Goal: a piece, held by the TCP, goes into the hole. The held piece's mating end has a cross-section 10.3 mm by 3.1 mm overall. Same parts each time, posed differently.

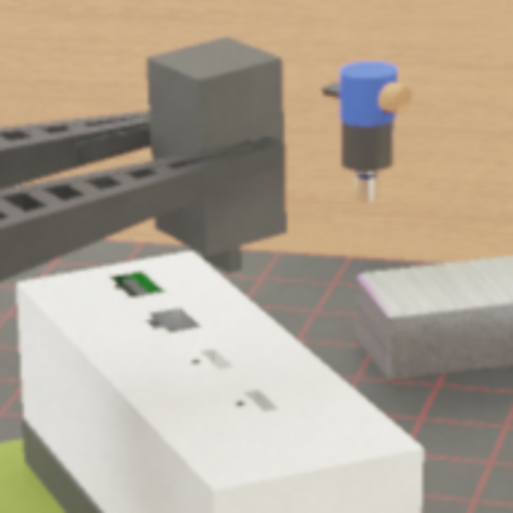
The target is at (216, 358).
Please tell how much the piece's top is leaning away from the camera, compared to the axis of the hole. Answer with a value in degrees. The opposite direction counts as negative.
-1
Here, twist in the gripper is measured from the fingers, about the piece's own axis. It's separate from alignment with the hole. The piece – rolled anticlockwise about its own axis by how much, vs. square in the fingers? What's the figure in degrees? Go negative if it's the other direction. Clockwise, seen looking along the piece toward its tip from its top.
0
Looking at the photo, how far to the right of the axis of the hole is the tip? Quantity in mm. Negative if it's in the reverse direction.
1.3

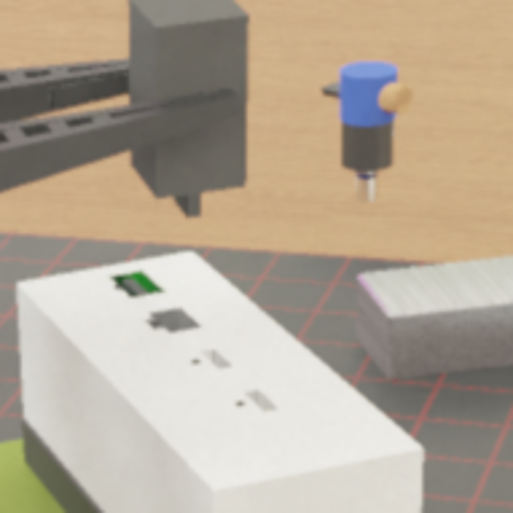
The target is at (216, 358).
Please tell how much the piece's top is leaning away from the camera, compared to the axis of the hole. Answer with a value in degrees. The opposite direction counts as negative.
-3
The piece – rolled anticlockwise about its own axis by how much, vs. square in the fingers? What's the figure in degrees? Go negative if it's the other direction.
0
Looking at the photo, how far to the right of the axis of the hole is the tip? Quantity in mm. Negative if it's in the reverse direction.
-5.5

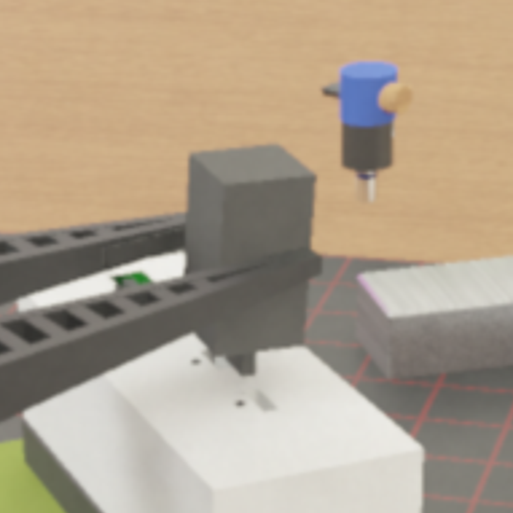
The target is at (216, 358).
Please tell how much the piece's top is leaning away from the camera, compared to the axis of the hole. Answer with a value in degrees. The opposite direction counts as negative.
0
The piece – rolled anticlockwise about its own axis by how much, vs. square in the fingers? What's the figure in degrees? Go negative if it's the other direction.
-12
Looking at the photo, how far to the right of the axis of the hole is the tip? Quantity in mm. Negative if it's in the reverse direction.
4.6

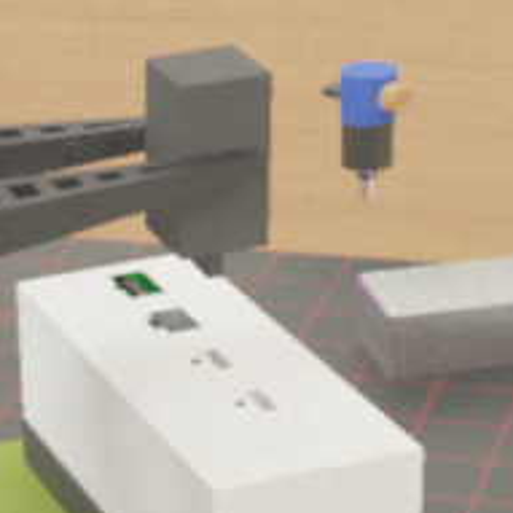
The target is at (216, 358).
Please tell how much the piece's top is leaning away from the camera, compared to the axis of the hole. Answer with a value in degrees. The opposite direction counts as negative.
-2
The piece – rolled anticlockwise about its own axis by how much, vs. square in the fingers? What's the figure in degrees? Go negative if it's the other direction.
0
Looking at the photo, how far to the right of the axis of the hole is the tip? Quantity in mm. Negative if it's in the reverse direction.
-1.9

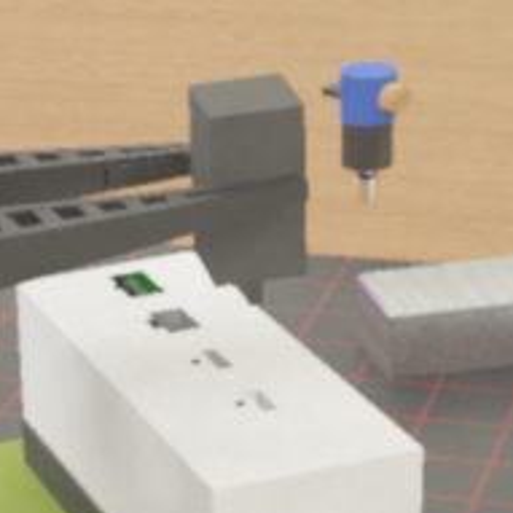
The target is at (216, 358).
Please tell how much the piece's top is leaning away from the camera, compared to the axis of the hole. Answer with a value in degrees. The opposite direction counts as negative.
-3
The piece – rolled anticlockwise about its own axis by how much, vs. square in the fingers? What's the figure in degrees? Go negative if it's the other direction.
-10
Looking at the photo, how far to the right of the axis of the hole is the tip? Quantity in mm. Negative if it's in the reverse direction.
7.0

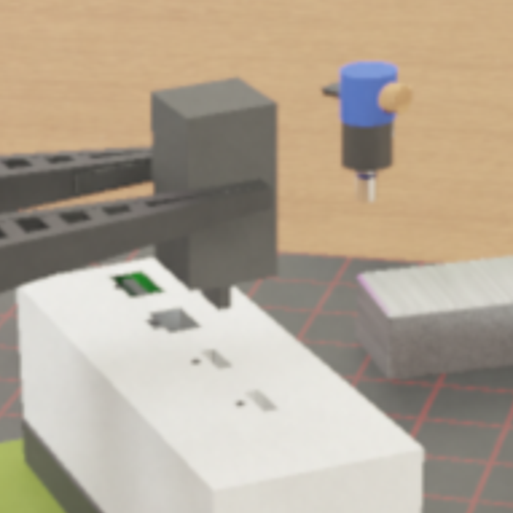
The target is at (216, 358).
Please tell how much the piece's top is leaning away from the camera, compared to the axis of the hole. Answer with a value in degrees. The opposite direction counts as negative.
0
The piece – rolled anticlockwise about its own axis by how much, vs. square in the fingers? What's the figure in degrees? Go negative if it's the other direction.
0
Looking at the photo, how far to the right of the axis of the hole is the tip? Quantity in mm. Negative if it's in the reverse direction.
0.0

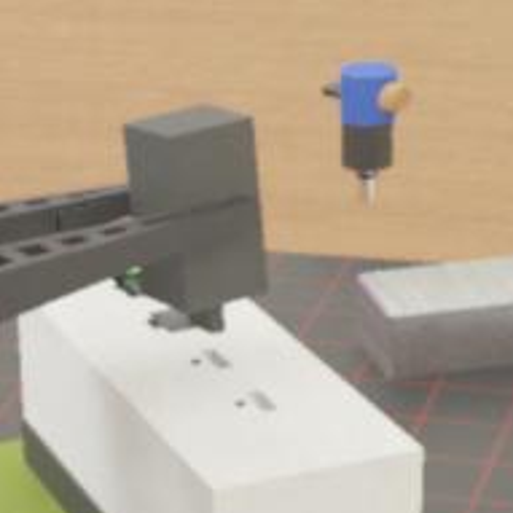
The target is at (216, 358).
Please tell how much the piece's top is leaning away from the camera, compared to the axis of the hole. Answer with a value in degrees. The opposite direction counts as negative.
5
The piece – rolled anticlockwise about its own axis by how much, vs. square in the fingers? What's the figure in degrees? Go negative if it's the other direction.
0
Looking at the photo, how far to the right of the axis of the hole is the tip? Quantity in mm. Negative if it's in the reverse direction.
-1.7

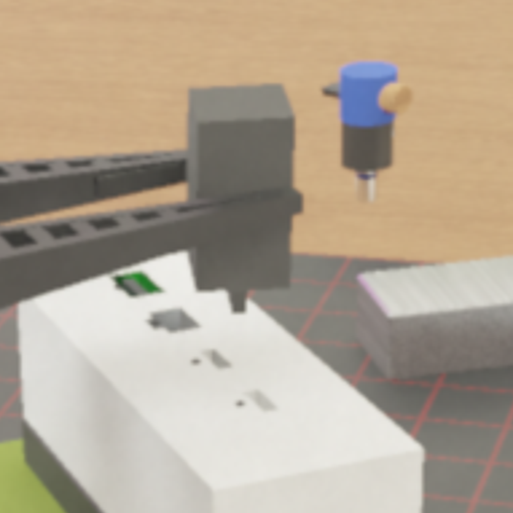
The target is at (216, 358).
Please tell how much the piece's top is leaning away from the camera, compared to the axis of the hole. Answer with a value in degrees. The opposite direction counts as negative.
-2
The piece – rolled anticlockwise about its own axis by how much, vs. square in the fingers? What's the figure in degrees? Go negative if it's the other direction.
-16
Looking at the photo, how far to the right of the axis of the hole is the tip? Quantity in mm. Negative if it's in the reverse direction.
4.1
